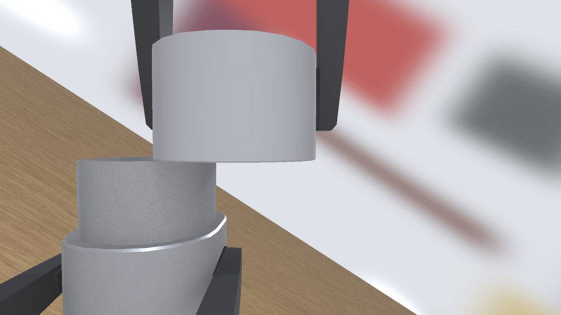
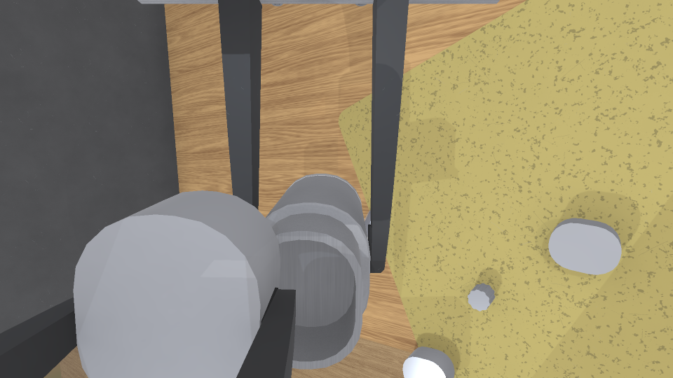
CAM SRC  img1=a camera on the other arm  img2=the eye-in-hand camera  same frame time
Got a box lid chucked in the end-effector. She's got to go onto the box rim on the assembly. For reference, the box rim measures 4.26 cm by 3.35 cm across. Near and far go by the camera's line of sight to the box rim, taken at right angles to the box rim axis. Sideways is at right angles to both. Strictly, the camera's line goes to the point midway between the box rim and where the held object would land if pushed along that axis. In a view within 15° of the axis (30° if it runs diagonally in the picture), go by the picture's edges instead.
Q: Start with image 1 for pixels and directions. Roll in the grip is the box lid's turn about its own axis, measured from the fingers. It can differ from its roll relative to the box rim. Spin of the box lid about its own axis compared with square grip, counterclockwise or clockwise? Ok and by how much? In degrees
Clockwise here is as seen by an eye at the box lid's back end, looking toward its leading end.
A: Clockwise, 3 degrees
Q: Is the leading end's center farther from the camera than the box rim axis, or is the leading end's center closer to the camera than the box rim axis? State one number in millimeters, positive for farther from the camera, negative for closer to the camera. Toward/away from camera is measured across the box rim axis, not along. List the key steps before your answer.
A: Image 1: leading end at (241, 158), box rim at (155, 158)
Image 2: leading end at (209, 275), box rim at (304, 302)
Let g be the gap along the axis, d the offset away from image 1's camera, and s the offset to the right in image 1
s ≈ 23.7 mm
In image 1 it looks -0.3 mm out along the axis: 1.0 g + 0.03 d = -0.3
In image 2 it looks -1.8 mm out along the axis: 0.48 g + 0.78 d + 0.4 s = -1.8
Solving: g = 0.1 mm, d = -14.5 mm
Answer: -14.5
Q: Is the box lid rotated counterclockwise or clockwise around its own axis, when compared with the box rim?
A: Clockwise
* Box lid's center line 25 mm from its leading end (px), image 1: (240, 66)
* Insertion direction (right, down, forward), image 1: [0.00, 1.00, 0.03]
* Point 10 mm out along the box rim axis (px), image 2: (299, 321)
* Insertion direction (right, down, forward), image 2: [0.03, -0.19, 0.98]
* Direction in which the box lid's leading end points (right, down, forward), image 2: [0.03, -0.19, 0.98]
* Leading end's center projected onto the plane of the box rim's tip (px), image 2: (209, 275)
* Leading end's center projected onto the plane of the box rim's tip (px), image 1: (241, 159)
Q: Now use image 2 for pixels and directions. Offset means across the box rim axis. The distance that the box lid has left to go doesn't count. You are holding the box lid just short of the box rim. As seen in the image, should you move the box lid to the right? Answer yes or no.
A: Yes
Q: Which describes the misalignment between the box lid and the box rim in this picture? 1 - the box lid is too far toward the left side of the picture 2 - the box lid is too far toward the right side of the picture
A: 1
